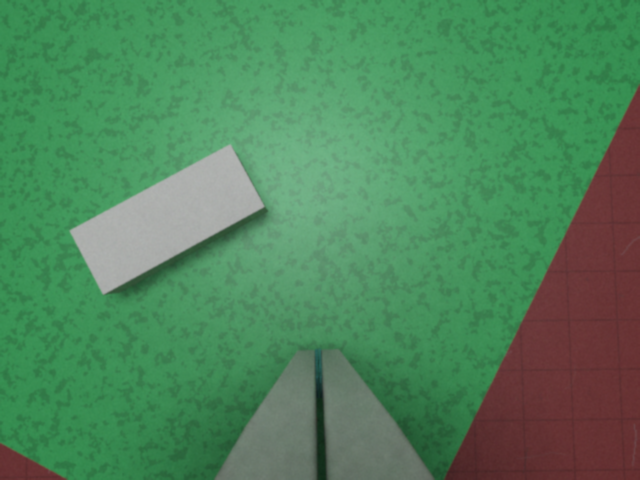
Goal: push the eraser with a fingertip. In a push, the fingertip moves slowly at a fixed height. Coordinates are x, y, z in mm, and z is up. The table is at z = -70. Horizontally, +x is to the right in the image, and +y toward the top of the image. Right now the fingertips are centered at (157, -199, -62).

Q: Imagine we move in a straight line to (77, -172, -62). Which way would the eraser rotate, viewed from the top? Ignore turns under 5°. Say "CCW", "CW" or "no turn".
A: CW
